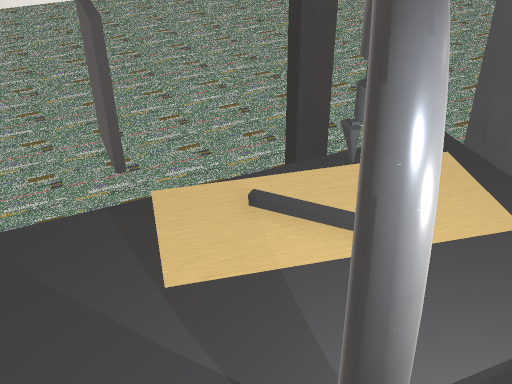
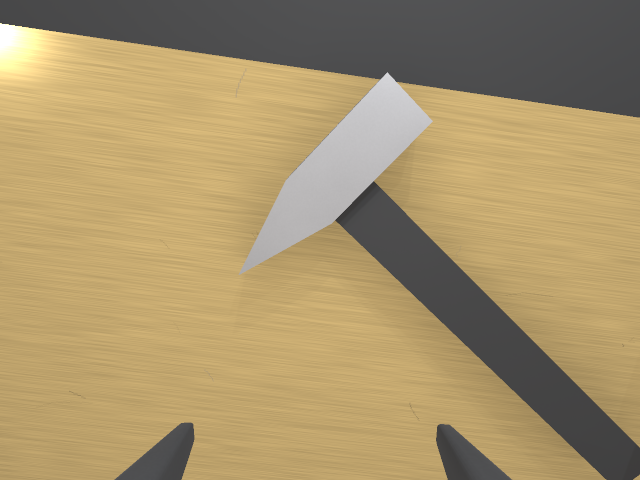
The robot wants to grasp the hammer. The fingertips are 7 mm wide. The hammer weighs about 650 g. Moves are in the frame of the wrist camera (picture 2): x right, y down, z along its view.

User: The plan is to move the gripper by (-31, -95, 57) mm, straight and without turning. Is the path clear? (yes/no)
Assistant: yes

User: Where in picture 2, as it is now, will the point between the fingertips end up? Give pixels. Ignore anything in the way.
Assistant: (244, 141)

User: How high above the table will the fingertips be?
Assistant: 38 mm
